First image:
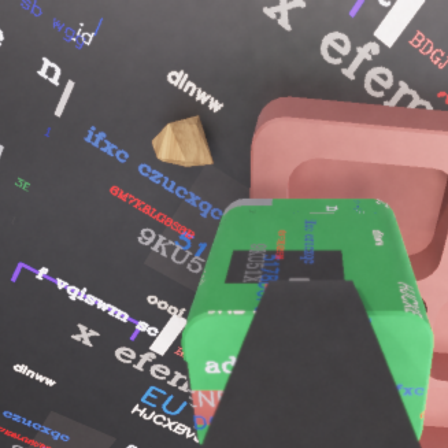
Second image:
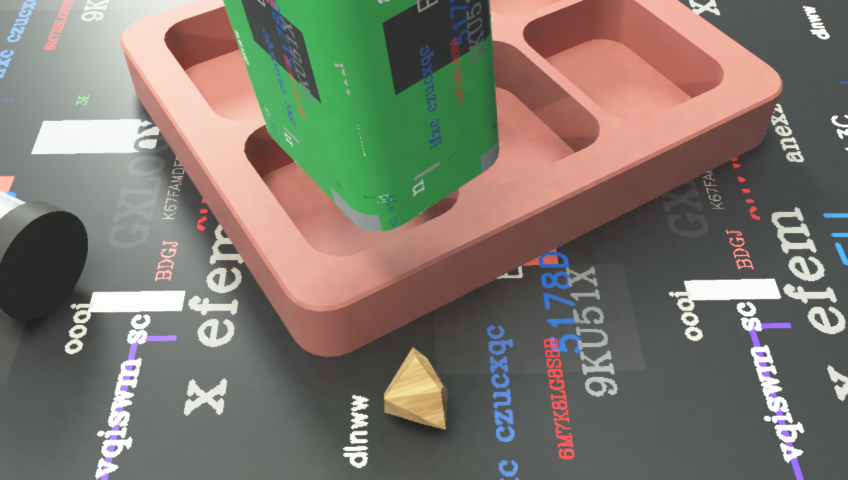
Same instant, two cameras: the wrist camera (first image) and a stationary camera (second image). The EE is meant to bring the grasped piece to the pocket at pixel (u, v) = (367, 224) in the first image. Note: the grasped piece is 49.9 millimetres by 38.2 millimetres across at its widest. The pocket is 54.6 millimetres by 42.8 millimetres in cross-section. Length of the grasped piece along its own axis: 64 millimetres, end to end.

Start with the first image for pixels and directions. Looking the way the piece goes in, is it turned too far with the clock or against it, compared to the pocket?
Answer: Against it
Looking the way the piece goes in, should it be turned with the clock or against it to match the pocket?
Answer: With it
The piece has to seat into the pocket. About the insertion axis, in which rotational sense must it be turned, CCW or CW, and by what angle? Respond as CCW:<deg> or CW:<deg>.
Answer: CW:5
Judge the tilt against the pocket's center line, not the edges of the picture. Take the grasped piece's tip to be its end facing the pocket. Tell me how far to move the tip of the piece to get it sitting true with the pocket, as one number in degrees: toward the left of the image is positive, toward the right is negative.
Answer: -2°
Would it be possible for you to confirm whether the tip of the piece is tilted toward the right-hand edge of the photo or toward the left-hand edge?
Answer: It is tilted toward the left-hand edge.
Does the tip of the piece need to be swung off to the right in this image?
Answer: Yes.
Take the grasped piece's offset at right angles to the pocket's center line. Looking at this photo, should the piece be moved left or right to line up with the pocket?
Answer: It should be moved right.
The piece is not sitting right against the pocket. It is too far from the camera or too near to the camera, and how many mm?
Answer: Too near to the camera, by 3.1 mm.
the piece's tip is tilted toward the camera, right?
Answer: no
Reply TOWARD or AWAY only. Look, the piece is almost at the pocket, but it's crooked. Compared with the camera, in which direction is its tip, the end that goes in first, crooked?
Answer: AWAY
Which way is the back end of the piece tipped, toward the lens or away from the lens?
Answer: Toward the lens
